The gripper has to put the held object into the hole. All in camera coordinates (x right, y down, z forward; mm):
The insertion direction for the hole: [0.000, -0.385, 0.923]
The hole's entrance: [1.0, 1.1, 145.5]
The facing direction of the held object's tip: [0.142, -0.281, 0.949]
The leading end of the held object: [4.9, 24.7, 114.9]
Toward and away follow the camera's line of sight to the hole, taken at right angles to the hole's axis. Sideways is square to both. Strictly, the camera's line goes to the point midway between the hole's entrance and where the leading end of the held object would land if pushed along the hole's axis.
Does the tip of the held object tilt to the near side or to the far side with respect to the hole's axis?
Far side
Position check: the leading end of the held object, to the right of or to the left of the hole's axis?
Right
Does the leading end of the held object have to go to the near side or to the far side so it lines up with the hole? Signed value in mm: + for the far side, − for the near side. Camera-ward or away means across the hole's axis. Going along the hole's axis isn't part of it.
-10.1
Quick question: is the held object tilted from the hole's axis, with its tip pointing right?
Yes
